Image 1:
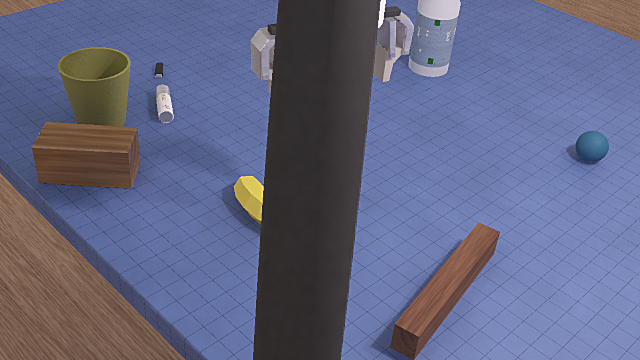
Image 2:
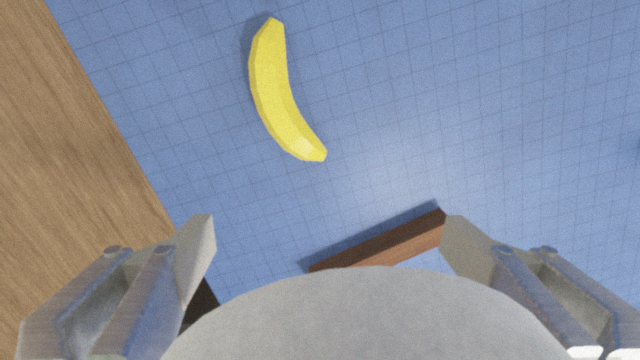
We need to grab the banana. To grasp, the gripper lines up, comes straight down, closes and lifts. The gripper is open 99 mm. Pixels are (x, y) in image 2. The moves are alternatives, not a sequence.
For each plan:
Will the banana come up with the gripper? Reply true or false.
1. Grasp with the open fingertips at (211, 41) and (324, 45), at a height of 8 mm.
true
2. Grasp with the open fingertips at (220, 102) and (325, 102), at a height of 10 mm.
true
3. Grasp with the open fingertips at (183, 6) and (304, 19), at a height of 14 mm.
false
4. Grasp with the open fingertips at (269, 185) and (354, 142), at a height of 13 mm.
false
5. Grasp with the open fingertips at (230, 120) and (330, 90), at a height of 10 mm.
true
